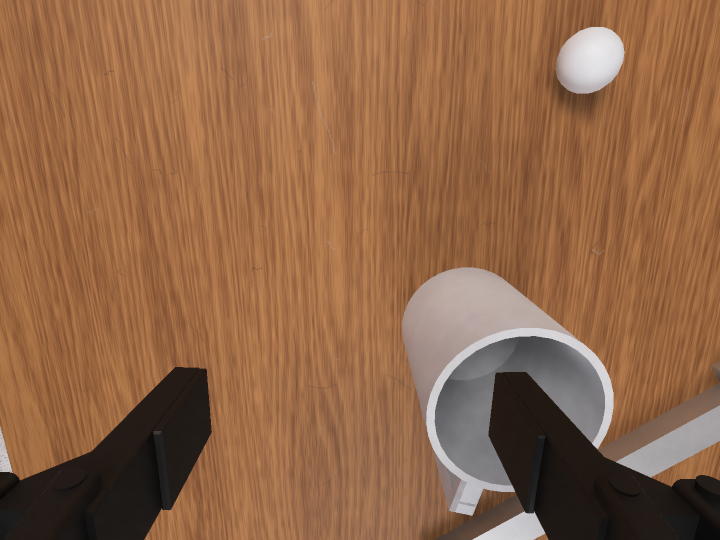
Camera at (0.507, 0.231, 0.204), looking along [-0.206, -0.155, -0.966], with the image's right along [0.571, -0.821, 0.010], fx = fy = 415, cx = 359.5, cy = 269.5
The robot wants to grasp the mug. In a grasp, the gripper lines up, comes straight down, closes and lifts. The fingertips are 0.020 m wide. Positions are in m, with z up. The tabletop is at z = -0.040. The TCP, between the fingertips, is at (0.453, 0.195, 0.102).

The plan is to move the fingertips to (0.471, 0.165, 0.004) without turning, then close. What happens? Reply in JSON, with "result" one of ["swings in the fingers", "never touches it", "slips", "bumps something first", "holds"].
{"result": "bumps something first"}
